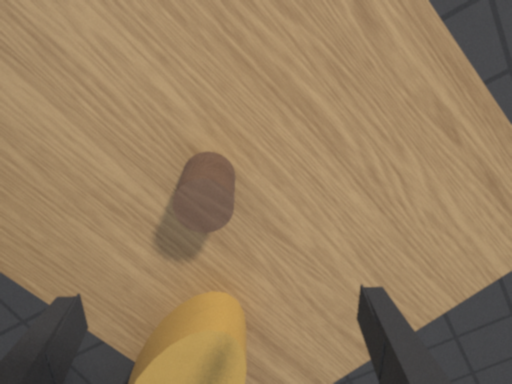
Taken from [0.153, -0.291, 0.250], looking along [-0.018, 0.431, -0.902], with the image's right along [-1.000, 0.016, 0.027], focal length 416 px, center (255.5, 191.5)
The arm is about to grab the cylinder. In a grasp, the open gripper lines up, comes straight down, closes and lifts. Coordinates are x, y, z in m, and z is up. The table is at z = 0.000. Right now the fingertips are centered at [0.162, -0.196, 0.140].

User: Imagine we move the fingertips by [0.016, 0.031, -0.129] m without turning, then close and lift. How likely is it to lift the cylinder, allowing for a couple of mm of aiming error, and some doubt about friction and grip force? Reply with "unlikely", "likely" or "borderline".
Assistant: borderline
